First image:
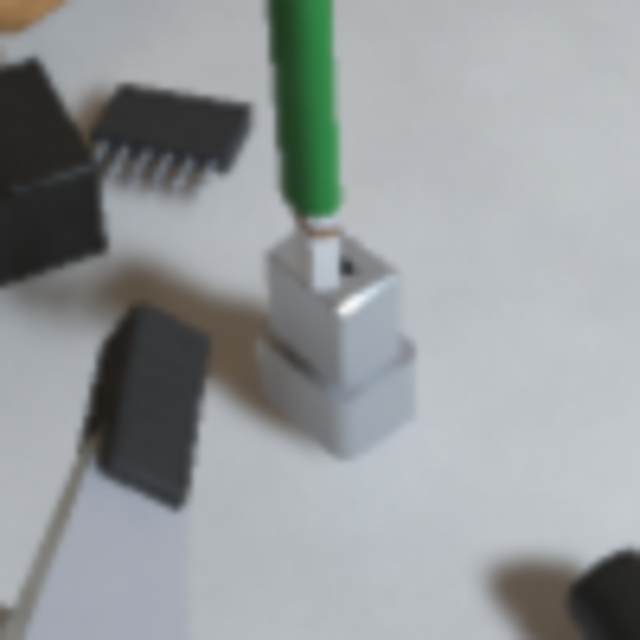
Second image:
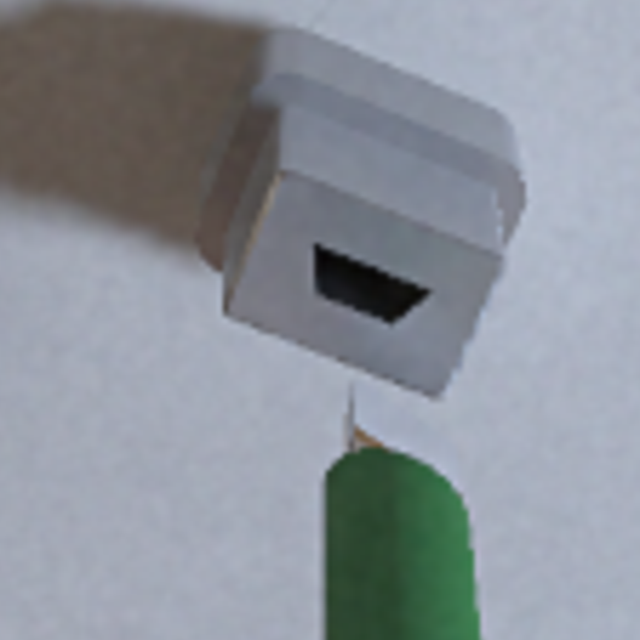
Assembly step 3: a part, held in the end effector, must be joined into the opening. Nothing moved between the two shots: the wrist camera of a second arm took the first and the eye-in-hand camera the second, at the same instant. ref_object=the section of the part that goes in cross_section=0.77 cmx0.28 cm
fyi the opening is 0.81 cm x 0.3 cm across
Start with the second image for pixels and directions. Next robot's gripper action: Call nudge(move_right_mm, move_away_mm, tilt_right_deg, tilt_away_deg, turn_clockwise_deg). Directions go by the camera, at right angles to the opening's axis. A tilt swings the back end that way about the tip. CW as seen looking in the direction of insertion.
nudge(-1.2, -7.2, 0, 0, -13)
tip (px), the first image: (315, 274)
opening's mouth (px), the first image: (331, 260)
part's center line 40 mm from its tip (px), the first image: (299, 15)
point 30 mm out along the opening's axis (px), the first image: (321, 77)
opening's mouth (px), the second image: (364, 288)
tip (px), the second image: (392, 426)
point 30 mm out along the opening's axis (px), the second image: (372, 472)
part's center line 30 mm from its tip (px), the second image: (402, 629)
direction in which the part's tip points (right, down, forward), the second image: [-0.01, -0.52, 0.85]
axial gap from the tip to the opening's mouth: 4.7 mm
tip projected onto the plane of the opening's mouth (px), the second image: (390, 398)
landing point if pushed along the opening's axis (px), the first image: (317, 301)

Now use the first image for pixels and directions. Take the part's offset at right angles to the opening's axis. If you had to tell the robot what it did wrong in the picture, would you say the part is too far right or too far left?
I'd say it's too far left.

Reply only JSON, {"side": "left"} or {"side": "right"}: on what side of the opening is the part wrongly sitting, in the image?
{"side": "left"}
